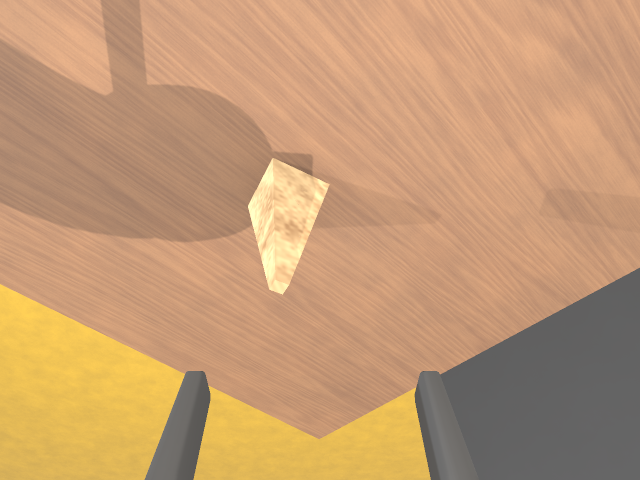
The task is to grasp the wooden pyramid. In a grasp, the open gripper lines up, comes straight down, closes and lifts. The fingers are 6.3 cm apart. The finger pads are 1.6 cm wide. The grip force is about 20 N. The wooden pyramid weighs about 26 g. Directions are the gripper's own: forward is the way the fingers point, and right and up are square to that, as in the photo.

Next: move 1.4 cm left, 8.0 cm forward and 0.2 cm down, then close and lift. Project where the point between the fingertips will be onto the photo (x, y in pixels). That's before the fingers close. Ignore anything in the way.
(282, 232)

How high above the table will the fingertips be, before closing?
6.4 cm

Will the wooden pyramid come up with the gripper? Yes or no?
No

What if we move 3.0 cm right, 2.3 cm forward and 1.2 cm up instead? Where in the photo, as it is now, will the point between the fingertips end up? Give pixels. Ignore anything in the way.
(404, 301)

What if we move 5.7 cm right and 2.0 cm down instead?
(483, 420)
